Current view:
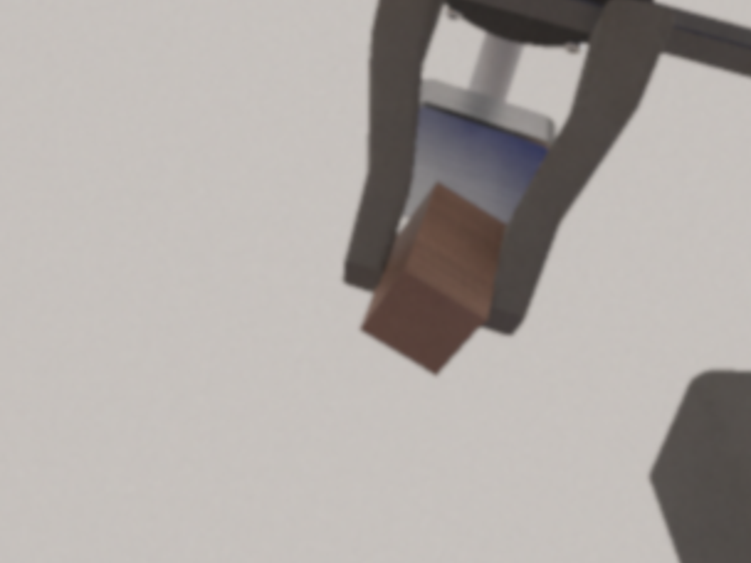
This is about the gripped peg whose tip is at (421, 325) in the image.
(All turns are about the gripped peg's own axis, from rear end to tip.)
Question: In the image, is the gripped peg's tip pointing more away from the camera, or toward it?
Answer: Toward
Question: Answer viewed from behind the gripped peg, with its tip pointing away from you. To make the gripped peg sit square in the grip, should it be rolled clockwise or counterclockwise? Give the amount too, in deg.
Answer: Clockwise, 17 degrees
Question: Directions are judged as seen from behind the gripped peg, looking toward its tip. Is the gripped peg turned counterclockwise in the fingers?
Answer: Yes
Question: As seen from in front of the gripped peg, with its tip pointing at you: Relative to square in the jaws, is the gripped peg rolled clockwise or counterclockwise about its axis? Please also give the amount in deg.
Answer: Clockwise, 17 degrees
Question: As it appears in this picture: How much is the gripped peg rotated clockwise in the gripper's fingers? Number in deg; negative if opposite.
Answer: 17
